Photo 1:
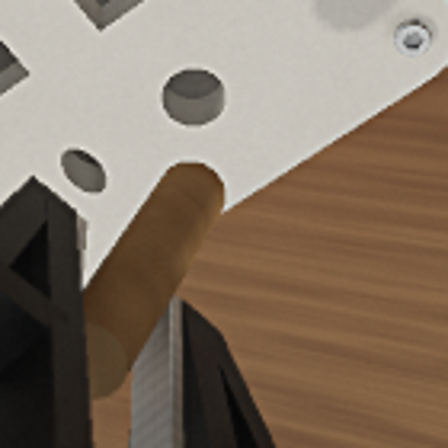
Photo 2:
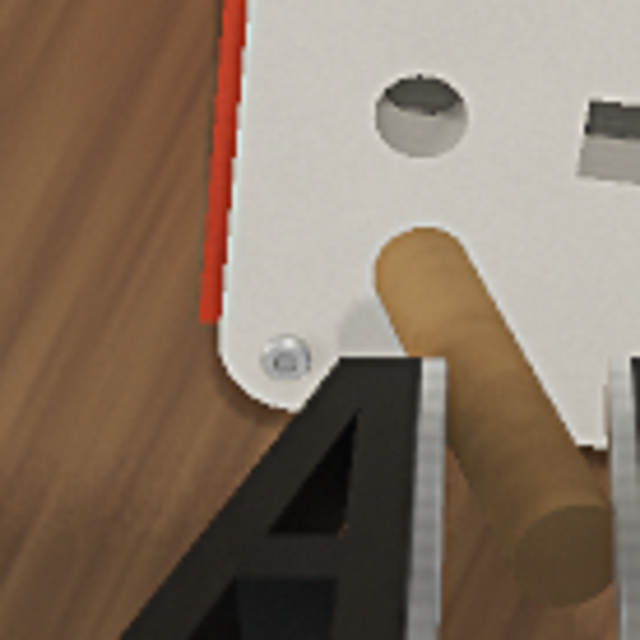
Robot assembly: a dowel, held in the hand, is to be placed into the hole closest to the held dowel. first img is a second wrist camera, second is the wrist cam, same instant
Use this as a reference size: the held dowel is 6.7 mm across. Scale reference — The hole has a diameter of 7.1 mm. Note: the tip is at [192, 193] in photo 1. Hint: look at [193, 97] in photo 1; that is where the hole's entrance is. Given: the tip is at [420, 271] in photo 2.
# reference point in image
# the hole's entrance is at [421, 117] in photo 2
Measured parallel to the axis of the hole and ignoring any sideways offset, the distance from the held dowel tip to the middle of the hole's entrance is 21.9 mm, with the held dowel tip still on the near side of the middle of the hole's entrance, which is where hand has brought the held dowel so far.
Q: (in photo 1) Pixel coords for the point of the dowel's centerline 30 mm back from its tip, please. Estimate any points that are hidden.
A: [105, 329]

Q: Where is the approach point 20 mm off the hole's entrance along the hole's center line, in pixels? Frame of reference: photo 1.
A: [197, 187]

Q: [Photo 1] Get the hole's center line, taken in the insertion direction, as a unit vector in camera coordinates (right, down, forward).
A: [-0.01, -0.48, 0.88]

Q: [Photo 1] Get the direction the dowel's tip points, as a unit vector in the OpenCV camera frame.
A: [0.24, -0.35, 0.91]

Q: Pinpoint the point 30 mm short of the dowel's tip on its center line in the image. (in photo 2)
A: [542, 503]

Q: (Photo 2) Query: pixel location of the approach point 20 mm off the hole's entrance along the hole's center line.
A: [411, 257]

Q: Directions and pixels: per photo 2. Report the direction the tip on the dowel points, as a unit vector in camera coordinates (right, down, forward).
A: [-0.27, -0.50, 0.82]

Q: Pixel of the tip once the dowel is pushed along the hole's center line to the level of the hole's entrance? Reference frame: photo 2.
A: [430, 116]

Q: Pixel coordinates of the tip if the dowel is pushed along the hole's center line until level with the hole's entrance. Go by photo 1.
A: [189, 94]

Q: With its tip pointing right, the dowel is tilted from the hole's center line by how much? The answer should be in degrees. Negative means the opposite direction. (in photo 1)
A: +14

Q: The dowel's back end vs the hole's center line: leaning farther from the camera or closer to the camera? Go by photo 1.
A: closer

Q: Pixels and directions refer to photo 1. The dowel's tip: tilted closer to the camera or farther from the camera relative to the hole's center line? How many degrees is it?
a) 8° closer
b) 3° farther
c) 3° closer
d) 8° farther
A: d
